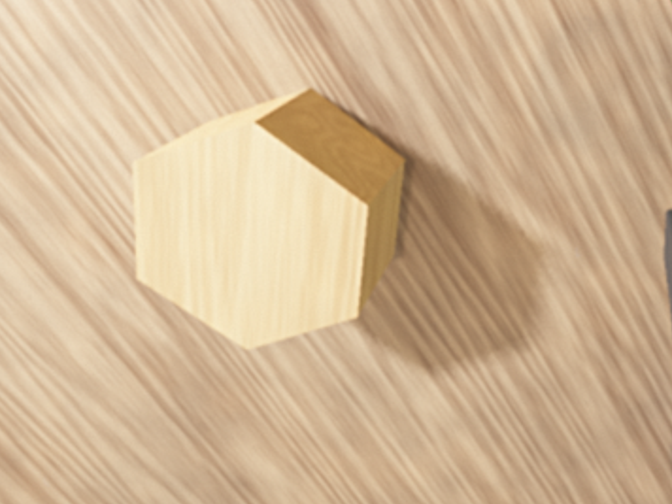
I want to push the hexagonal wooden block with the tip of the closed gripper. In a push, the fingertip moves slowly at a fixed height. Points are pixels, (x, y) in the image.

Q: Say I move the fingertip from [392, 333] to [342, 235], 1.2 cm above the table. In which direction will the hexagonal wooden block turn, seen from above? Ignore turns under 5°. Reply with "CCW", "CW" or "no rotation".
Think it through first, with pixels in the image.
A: In the image, it goes mostly up.
The center of mass is at [279, 215]. Projected to the push's height, it's at [290, 204].
The push's line passes right of the center of mass.
Pushing up, right of the center of mass, turns it counterclockwise.
Answer: CCW
